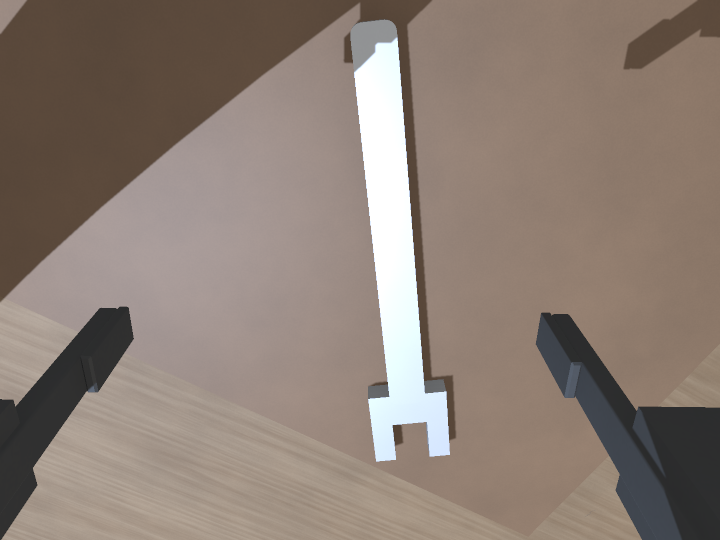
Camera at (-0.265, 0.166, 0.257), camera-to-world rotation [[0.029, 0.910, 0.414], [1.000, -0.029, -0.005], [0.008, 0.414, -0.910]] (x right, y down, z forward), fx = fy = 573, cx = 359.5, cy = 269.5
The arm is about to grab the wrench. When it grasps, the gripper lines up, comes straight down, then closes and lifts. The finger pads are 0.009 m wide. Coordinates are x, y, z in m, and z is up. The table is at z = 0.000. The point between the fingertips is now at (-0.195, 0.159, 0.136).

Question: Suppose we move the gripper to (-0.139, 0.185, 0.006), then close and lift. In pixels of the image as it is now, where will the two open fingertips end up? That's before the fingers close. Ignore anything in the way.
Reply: (300, 289) and (500, 291)

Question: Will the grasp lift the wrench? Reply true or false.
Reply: true
